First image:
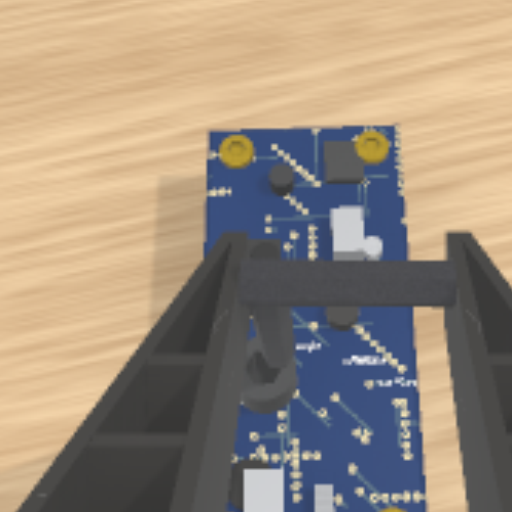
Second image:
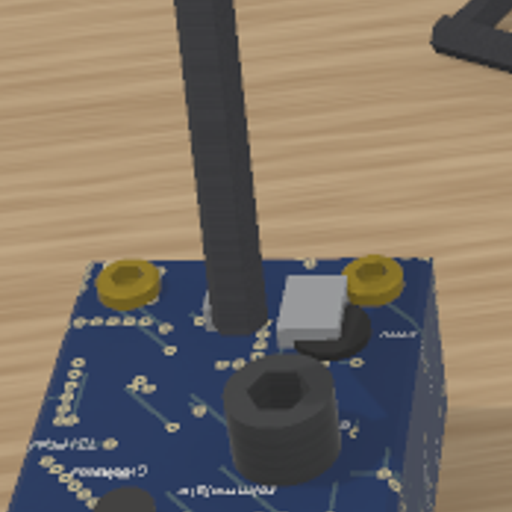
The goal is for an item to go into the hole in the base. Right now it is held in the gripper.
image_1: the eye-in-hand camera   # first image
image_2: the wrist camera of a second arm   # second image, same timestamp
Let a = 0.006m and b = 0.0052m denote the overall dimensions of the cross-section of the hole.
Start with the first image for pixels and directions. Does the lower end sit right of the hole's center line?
Yes

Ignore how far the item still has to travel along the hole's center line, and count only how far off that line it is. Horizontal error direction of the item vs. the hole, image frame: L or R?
R

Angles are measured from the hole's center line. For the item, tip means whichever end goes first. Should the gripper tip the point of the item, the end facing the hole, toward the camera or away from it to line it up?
Toward the camera

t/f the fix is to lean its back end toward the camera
false

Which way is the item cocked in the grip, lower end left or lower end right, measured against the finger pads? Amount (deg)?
Left, 2°
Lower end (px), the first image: (278, 352)
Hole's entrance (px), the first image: (263, 367)
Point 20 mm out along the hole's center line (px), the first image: (256, 322)
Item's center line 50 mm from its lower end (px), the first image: (267, 295)
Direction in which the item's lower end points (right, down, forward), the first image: [-0.03, 0.43, 0.90]
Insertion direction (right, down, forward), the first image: [-0.01, 0.60, 0.80]
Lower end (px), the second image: (240, 325)
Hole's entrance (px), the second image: (278, 389)
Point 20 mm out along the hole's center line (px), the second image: (252, 216)
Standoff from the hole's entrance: 8 mm
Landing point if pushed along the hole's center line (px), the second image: (250, 388)
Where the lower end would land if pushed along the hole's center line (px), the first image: (280, 368)
